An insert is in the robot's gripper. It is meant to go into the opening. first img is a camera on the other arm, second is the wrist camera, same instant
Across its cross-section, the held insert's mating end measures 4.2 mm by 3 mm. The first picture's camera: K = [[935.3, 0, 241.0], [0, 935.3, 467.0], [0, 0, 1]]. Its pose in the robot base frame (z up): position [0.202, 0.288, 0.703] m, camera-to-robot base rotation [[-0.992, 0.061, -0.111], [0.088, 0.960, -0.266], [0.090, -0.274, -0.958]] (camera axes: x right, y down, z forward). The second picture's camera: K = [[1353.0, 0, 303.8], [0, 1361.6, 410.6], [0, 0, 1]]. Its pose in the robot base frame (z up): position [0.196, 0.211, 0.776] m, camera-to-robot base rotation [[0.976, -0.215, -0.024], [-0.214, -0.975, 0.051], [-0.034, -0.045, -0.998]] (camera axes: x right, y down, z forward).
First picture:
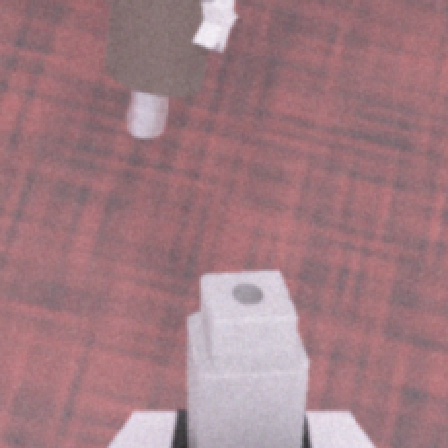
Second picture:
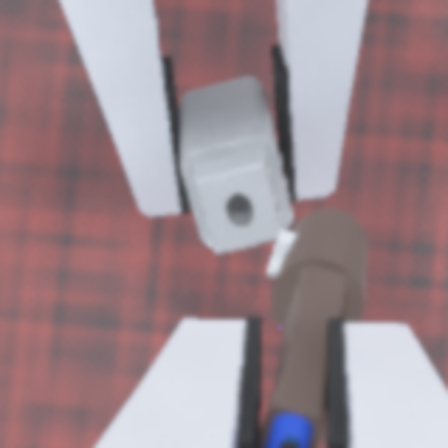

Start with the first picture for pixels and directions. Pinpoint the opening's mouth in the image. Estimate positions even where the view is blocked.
[247, 294]
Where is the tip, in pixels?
[144, 129]
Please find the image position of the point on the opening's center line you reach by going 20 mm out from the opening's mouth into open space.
[254, 98]
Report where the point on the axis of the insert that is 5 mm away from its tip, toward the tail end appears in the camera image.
[153, 72]
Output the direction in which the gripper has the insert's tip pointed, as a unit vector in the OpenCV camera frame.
[-0.22, 0.73, 0.65]
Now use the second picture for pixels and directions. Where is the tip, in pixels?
[333, 228]
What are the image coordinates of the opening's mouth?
[239, 210]
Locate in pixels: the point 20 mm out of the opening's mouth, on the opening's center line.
[248, 280]
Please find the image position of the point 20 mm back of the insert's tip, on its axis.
[315, 310]
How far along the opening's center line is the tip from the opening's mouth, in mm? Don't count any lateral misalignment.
19 mm
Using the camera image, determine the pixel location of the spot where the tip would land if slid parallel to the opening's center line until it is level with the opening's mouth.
[316, 167]
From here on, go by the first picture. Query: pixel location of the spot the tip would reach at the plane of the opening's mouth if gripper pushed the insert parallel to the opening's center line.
[152, 313]
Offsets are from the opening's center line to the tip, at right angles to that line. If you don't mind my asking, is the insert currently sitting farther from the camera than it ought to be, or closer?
closer
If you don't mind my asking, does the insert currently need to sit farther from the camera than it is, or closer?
farther
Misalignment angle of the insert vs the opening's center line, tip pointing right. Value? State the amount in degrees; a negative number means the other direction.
-11
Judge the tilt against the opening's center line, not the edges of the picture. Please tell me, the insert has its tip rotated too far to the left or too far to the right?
Too far to the left.
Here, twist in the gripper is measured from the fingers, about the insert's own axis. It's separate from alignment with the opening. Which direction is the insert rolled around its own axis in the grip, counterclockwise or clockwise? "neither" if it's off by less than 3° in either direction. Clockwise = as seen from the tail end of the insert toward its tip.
clockwise
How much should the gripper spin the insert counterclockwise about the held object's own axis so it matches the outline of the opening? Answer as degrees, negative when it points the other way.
30
